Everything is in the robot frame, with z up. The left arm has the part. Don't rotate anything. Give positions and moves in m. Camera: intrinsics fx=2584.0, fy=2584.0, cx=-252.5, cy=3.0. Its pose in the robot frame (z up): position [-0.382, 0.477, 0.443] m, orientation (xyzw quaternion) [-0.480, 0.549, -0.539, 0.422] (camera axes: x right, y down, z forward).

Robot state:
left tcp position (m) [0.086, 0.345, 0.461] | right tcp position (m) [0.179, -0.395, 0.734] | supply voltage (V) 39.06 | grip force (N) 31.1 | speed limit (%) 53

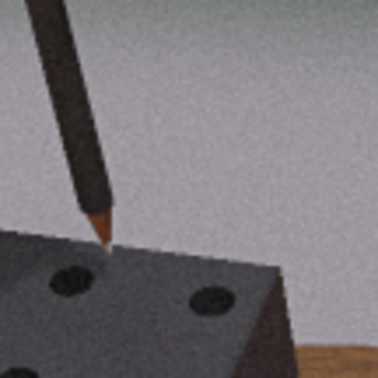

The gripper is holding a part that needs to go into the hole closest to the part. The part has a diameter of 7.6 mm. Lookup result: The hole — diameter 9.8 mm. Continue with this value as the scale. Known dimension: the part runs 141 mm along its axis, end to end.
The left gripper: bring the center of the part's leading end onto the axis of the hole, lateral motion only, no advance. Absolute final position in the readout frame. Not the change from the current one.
[0.090, 0.353, 0.460]
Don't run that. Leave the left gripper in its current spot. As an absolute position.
[0.086, 0.345, 0.461]
